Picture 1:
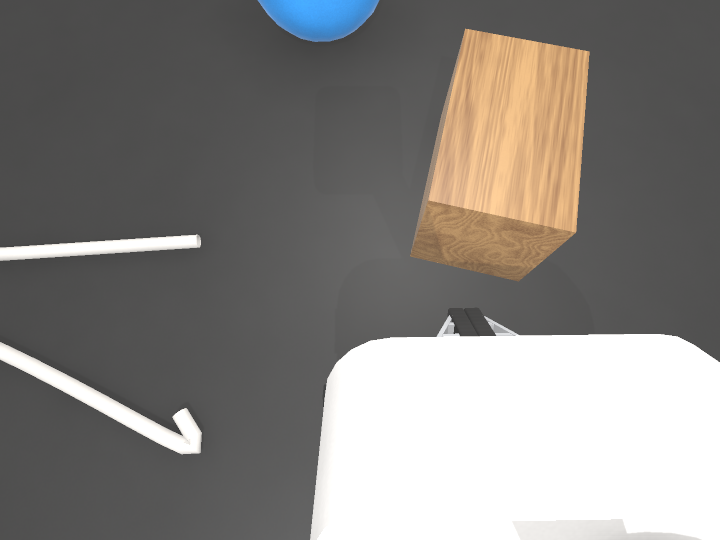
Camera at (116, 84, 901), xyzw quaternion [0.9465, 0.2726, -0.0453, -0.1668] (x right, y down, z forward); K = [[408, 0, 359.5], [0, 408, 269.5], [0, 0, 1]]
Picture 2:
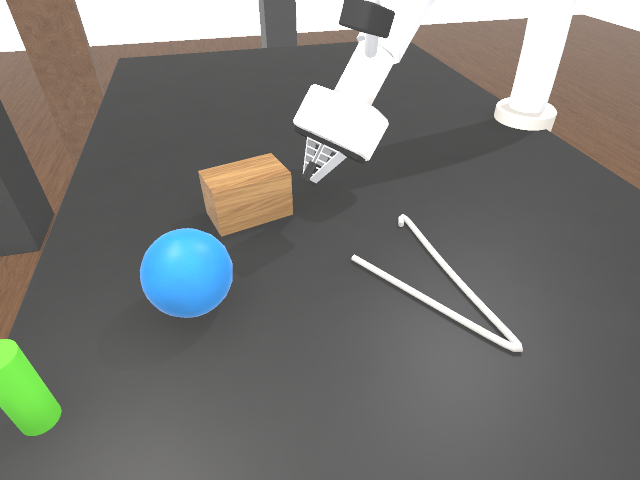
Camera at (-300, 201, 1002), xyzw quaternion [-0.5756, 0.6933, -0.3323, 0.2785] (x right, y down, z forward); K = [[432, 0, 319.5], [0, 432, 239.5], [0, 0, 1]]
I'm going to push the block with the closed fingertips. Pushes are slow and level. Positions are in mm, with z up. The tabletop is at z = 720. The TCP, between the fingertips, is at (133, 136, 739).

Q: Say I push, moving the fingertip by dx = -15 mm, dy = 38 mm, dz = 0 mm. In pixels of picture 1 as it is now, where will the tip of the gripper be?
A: (471, 233)

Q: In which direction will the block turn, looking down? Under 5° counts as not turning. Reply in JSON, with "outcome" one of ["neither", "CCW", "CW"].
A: {"outcome": "neither"}
